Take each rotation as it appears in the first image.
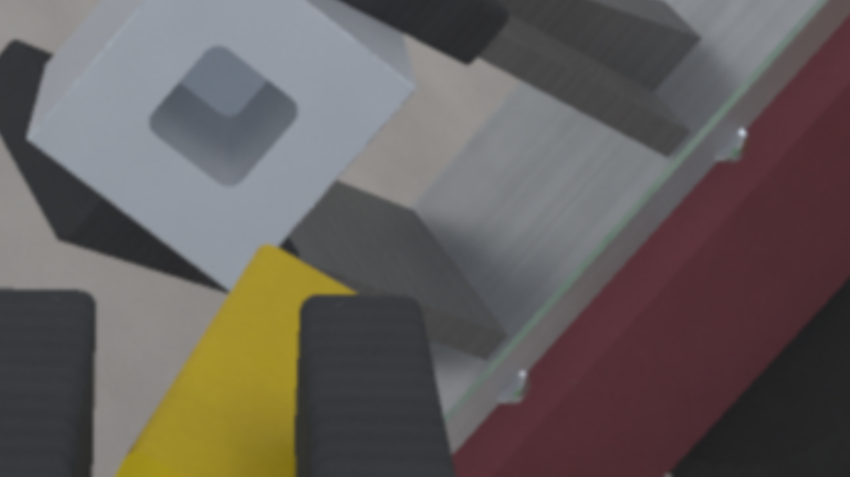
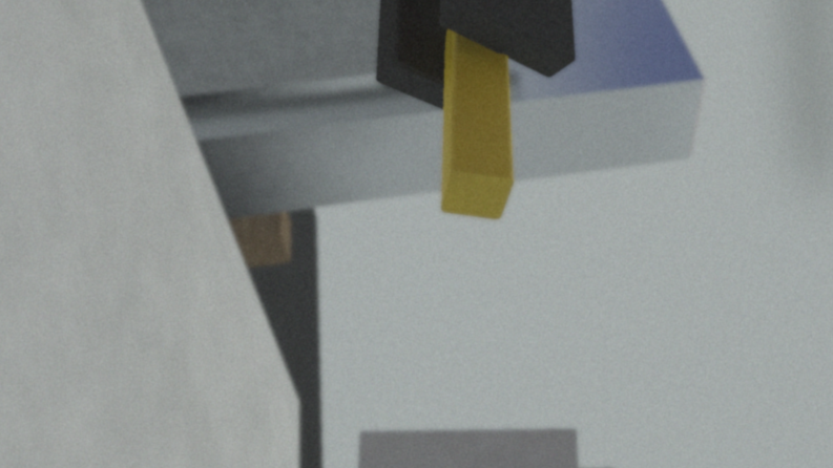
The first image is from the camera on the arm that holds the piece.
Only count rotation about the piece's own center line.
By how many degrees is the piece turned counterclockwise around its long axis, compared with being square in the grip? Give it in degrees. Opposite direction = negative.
-26.2
